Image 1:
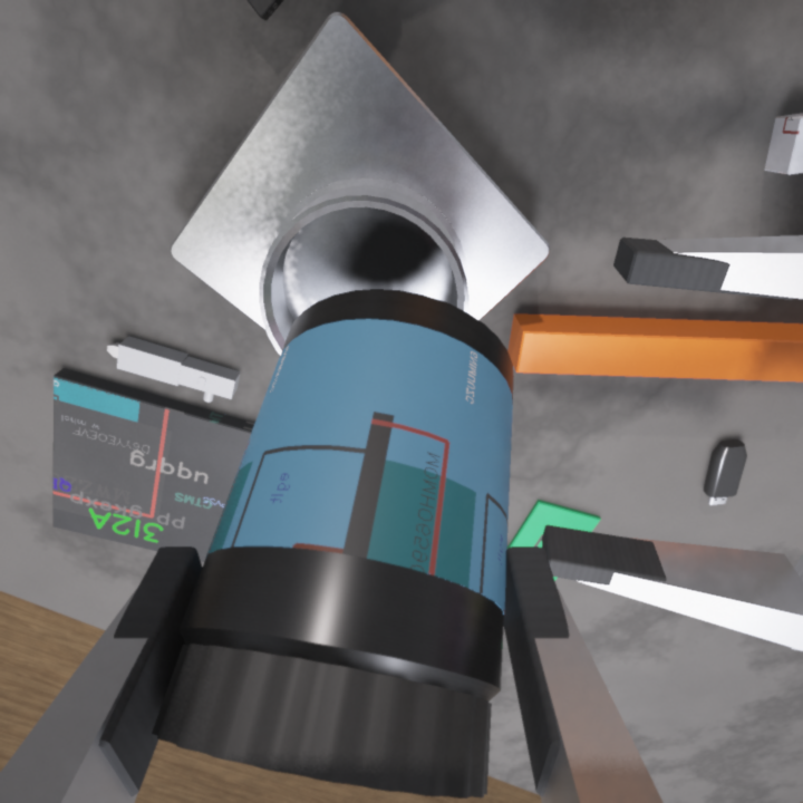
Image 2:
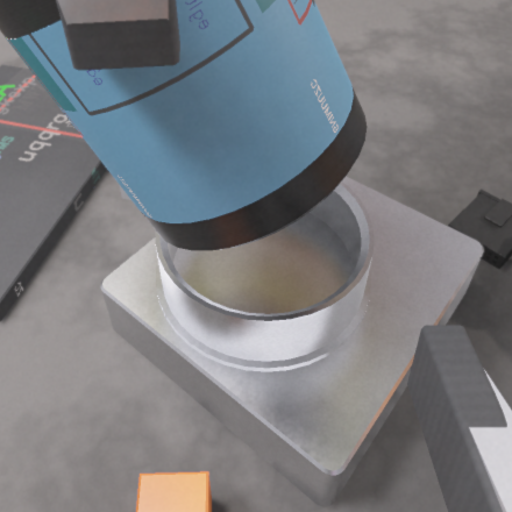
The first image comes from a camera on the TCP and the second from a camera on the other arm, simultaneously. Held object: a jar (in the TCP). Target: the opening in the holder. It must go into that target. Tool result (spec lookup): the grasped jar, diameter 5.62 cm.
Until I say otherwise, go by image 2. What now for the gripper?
Tilt the jar's rear end 27.0° to the right and 6.8° toward the viewer, pivoting on its leading end. Shift the jar 2.1 mm to the right and 11.1 mm away from the viewer. Then guide it straight in.
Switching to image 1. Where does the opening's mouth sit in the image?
(364, 307)
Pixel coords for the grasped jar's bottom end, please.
(399, 366)
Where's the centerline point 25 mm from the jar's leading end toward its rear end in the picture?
(381, 454)
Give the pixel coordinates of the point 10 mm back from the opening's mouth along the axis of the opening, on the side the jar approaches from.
(362, 319)
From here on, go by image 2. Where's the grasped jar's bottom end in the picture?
(256, 167)
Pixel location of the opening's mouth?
(263, 226)
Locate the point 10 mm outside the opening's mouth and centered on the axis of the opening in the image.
(264, 202)
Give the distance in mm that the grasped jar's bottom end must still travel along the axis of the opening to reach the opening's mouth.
33.1 mm
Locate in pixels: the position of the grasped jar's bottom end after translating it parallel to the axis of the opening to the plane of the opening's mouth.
(255, 255)
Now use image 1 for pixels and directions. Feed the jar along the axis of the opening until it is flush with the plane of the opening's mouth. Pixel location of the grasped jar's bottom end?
(399, 318)
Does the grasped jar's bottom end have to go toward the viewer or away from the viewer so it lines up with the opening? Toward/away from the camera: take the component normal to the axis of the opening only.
toward
